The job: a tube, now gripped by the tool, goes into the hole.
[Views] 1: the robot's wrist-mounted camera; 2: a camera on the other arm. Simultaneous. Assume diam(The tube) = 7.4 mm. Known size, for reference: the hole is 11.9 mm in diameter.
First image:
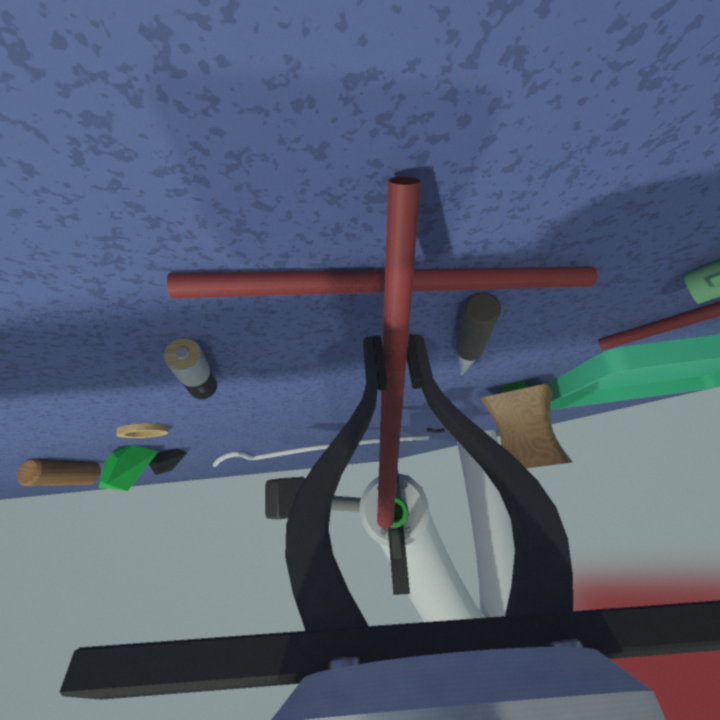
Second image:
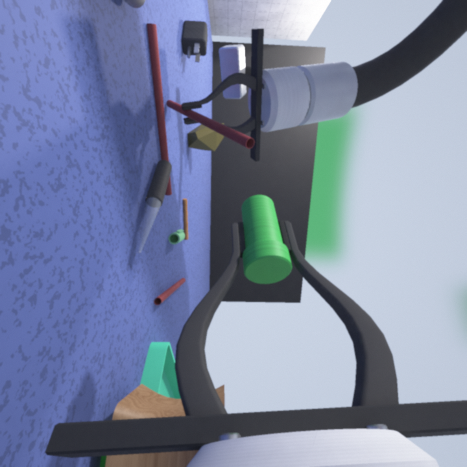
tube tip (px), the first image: (385, 520)
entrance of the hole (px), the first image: (393, 512)
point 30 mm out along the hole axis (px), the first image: (393, 514)
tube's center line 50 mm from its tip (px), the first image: (389, 451)
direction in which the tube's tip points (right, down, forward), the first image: [0.01, 0.79, 0.61]
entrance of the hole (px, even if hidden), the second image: (257, 207)
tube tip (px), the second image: (250, 143)
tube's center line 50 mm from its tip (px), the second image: (214, 125)
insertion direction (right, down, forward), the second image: [0.04, 0.71, -0.70]
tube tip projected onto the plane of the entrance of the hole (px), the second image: (260, 202)
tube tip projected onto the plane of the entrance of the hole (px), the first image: (388, 515)
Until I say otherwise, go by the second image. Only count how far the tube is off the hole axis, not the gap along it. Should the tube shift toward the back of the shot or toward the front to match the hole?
Toward the back
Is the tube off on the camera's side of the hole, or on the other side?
the camera's side
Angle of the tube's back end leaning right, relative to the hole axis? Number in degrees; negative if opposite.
-32
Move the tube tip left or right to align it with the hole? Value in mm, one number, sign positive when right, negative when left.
-2.1
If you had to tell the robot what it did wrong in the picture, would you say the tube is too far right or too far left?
I'd say it's too far right.
